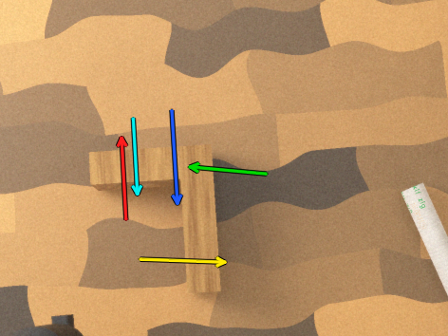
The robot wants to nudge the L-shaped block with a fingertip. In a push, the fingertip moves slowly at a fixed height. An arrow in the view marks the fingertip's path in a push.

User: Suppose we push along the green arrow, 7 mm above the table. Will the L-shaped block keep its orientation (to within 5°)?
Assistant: No
